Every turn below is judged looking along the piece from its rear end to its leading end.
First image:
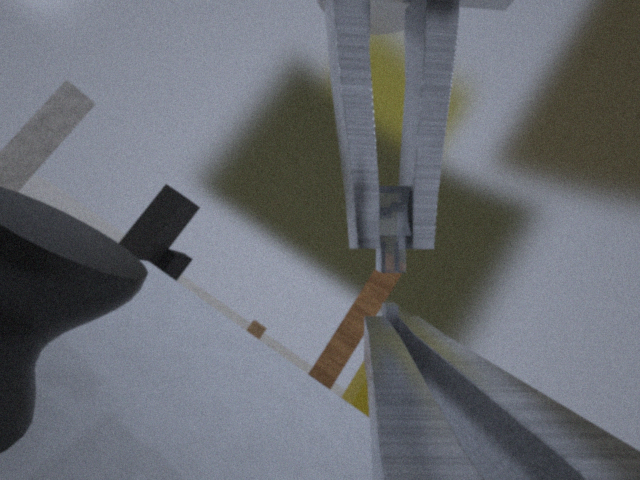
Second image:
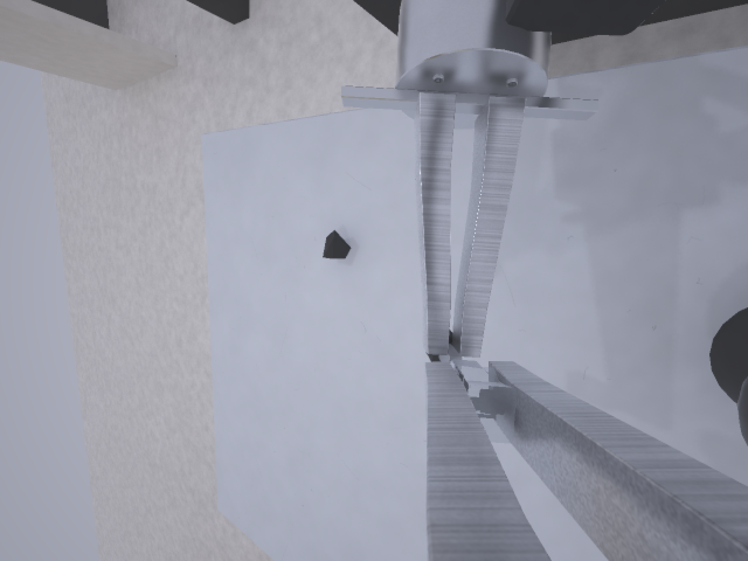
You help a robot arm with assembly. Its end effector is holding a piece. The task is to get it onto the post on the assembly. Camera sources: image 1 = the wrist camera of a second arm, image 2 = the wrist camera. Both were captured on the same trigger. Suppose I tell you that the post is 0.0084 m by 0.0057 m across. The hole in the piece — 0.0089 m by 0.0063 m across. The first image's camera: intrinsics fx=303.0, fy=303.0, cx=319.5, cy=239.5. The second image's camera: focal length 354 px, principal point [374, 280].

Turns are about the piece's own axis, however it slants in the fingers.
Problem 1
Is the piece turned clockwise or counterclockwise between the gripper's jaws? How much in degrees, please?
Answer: 5.2° clockwise
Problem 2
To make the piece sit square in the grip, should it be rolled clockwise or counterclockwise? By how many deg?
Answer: 5.2° counterclockwise
